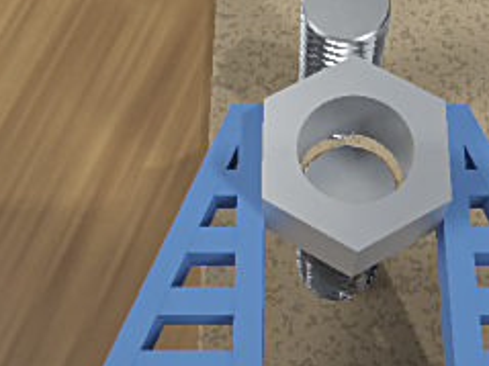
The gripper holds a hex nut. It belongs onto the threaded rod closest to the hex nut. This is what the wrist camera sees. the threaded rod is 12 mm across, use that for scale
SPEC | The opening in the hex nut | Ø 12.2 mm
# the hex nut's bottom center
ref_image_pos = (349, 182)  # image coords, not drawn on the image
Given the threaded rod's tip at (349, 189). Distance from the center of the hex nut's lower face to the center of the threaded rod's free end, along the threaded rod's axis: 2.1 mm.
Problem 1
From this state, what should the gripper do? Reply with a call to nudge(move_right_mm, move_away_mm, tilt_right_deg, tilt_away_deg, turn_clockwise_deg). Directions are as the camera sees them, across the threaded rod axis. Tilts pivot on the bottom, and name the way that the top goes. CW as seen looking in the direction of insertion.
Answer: nudge(0.1, 0.0, 0, 0, 0)

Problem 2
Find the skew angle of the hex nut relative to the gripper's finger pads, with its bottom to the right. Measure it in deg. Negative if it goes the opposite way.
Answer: 0.3
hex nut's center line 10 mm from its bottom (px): (355, 148)
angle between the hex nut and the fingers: 90.2°
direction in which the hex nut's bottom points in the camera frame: [0.00, 0.41, 0.91]
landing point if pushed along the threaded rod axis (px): (348, 189)
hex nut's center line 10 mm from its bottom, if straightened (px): (355, 149)
